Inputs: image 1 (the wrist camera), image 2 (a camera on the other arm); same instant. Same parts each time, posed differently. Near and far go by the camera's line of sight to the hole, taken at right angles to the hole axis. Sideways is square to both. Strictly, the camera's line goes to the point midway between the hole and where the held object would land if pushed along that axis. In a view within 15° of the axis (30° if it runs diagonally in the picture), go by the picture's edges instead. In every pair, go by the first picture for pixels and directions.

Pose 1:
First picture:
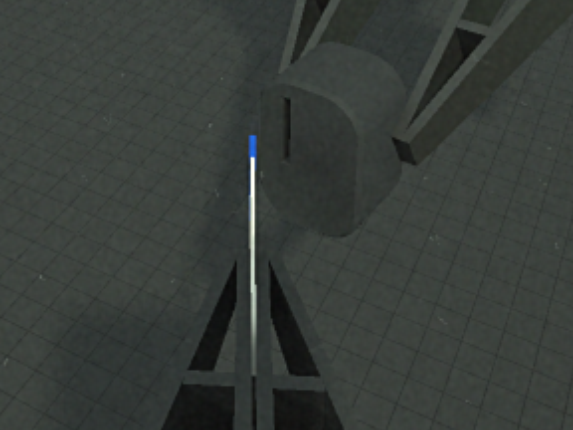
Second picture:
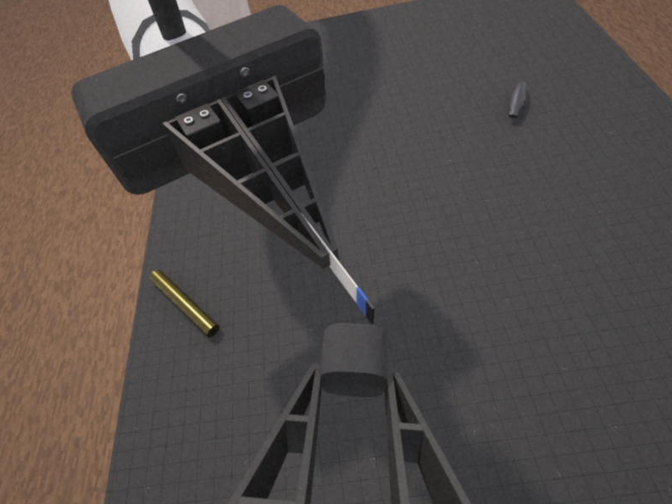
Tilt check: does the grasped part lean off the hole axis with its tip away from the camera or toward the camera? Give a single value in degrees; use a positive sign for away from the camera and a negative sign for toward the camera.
+22
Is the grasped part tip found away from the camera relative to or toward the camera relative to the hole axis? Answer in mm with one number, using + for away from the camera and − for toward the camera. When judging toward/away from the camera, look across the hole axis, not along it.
+2
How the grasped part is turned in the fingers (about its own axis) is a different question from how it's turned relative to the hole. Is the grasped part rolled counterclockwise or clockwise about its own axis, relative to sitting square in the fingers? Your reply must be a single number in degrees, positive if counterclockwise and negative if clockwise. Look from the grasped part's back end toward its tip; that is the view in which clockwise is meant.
0
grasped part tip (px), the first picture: [251, 151]
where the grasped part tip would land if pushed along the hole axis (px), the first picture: [276, 131]
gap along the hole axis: 8 mm

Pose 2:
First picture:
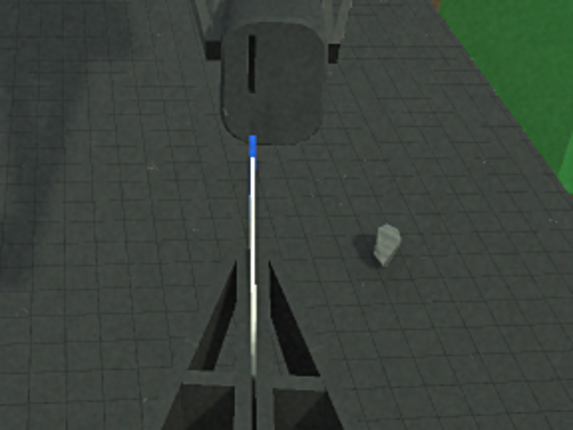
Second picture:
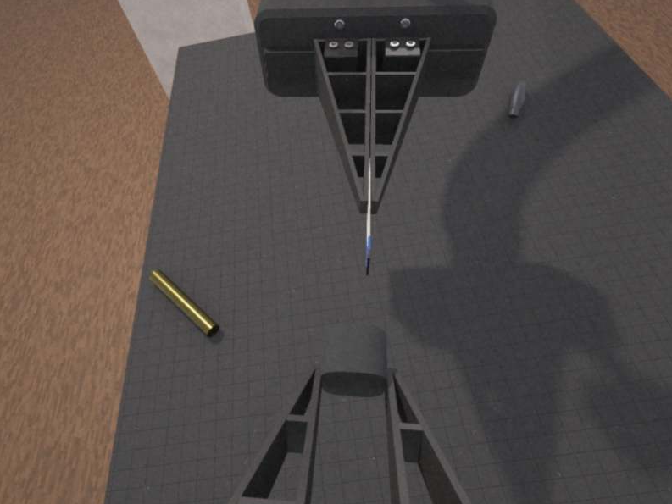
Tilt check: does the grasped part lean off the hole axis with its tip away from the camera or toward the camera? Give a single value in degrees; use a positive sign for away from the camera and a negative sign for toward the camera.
0
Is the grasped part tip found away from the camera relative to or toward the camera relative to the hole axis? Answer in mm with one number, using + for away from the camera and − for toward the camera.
0
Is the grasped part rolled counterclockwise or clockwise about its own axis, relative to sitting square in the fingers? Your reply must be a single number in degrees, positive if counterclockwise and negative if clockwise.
0
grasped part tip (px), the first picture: [251, 151]
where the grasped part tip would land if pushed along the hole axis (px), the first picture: [251, 65]
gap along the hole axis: 27 mm

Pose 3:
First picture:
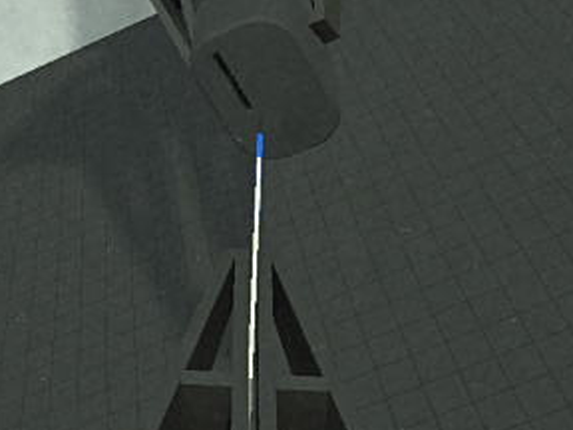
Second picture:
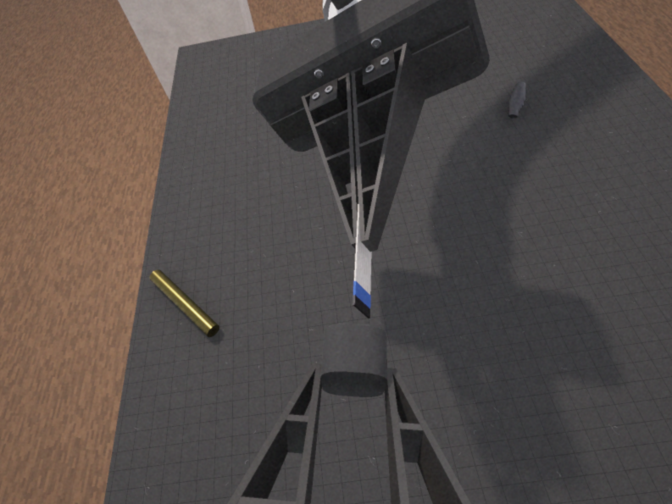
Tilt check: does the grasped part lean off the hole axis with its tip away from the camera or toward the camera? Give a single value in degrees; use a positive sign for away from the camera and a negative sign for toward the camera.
0
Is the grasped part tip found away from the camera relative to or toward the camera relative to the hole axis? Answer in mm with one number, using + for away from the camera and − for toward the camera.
+5
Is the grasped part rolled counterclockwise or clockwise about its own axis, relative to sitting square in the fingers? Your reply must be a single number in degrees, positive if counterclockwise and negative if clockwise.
0
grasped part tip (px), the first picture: [259, 150]
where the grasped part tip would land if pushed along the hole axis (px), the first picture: [260, 108]
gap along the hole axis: 12 mm

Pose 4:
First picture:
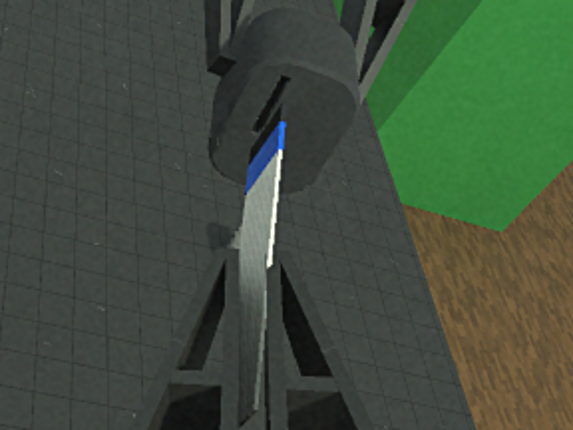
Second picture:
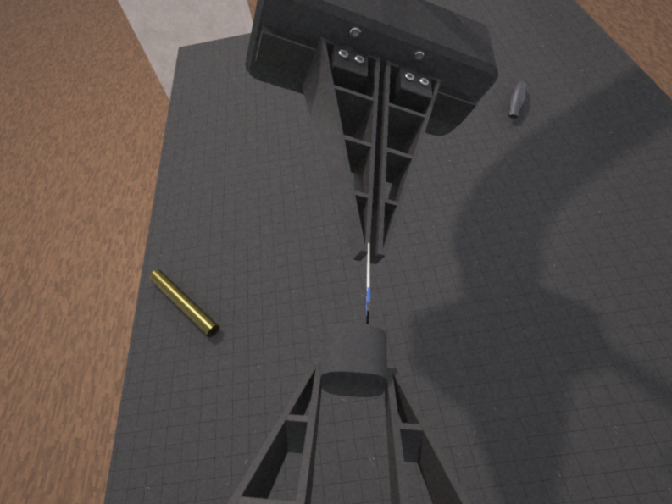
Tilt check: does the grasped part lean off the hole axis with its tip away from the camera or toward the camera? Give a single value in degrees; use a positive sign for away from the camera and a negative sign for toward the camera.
-7
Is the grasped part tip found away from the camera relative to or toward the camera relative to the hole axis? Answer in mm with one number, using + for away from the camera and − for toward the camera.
0
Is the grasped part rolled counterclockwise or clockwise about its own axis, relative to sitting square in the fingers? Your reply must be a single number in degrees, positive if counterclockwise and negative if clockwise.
-22
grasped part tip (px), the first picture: [268, 127]
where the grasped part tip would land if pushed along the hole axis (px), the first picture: [268, 106]
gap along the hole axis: 6 mm

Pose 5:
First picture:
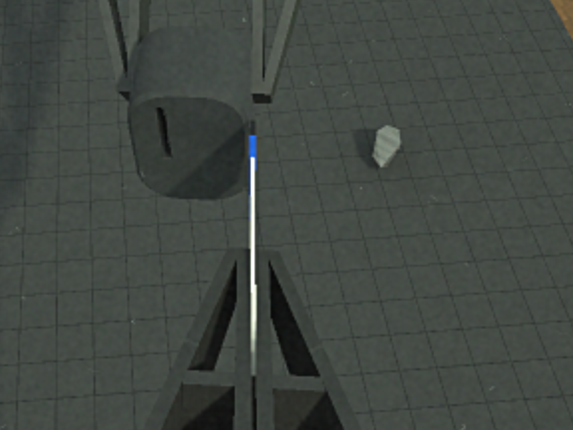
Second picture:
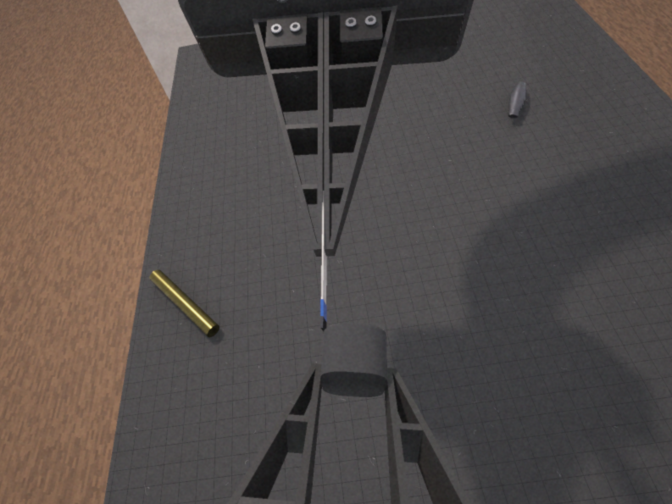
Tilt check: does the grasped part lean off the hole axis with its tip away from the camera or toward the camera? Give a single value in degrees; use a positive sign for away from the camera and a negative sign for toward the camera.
+15
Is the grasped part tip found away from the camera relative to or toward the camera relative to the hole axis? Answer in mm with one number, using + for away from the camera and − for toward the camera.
0
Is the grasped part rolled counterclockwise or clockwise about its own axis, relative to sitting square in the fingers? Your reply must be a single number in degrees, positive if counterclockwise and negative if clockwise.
0
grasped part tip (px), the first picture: [251, 151]
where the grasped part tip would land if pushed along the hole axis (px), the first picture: [252, 143]
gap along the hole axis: 2 mm
